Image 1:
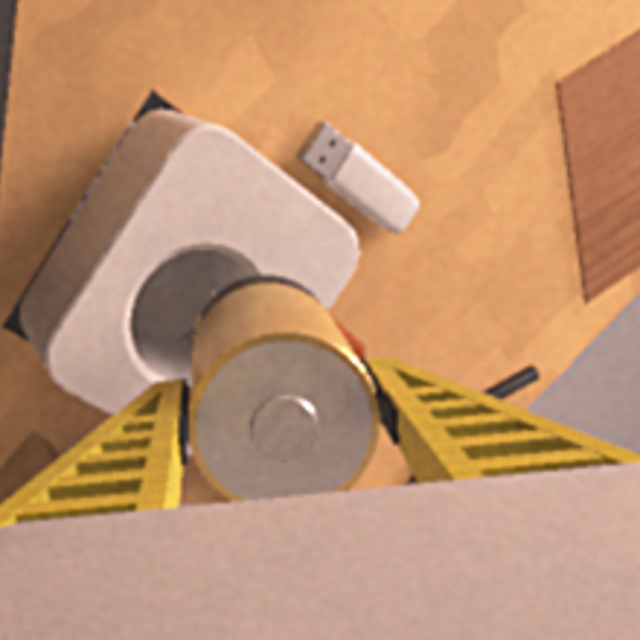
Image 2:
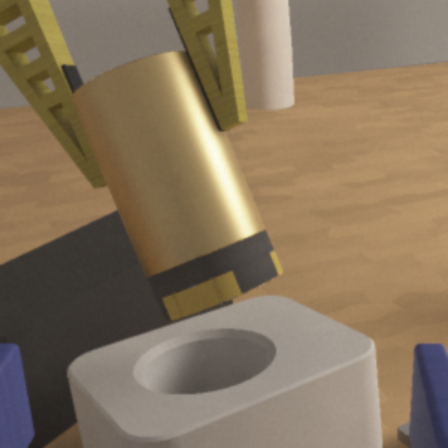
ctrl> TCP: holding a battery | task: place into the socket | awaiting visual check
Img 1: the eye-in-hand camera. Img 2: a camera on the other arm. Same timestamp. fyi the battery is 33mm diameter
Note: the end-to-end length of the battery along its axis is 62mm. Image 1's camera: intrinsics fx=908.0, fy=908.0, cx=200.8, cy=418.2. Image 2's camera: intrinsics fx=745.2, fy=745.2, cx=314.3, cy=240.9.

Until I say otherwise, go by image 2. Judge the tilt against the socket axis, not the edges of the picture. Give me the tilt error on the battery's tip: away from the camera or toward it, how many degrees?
Toward the camera, 16°

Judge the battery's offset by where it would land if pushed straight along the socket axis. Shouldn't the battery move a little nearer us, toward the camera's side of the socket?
No

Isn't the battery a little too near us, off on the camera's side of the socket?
Yes

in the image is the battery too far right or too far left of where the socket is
too far right

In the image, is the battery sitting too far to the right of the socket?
Yes

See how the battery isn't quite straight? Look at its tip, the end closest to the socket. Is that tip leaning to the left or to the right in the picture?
Right

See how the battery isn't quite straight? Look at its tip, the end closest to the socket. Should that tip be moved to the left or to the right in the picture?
Left

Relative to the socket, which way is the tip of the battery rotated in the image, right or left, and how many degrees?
Right, 14 degrees
